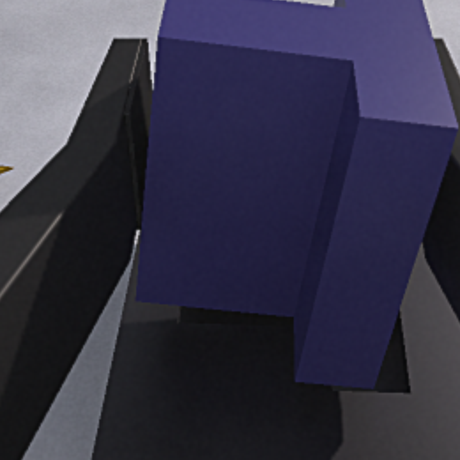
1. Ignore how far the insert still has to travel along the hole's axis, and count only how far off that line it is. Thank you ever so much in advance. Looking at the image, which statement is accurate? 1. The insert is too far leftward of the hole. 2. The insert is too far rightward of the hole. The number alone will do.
1
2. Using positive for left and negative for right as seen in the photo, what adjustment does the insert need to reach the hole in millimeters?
-6.3 mm
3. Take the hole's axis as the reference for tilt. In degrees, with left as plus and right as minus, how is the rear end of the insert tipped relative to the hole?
-6°
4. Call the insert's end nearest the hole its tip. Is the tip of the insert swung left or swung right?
It's swung left.
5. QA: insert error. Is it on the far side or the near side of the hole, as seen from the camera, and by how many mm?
Near side, 2.8 mm
